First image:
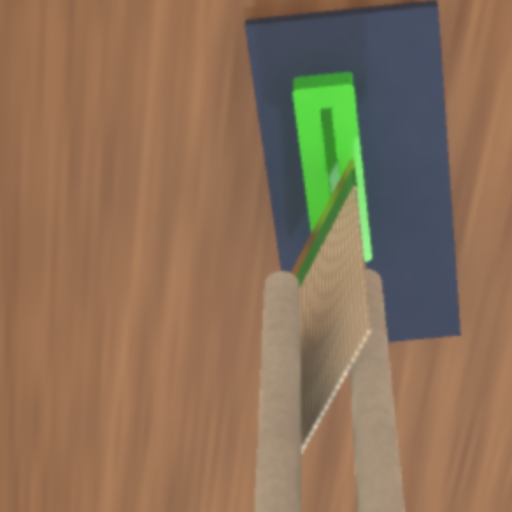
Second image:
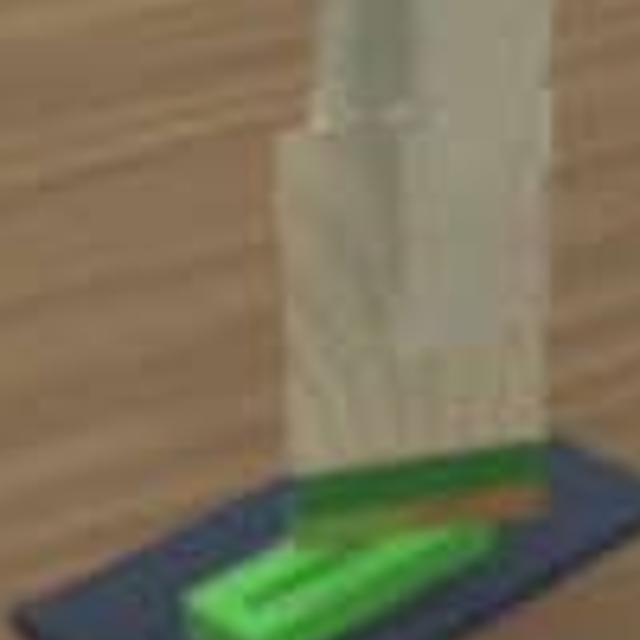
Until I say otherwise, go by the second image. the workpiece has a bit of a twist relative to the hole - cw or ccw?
cw
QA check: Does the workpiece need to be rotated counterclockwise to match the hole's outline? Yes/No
Yes
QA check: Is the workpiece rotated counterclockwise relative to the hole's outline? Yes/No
No
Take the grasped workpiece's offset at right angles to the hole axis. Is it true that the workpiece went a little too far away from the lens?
Yes
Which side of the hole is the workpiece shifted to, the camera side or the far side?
The far side, 3.9 mm.
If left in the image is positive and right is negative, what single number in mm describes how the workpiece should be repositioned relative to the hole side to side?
+8.0 mm
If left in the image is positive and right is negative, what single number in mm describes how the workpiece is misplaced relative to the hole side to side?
-8.0 mm
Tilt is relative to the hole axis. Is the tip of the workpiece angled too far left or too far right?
Too far right
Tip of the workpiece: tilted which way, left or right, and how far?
2° to the right
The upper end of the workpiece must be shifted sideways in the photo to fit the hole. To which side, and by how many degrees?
Right, 2°
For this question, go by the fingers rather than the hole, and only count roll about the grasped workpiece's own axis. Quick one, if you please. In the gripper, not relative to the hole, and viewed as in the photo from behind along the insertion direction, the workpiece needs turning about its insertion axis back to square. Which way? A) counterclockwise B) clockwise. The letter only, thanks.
A
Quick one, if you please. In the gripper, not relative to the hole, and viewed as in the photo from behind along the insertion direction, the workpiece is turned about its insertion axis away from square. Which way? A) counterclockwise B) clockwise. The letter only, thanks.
B
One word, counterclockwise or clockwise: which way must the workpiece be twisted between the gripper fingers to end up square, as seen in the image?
counterclockwise
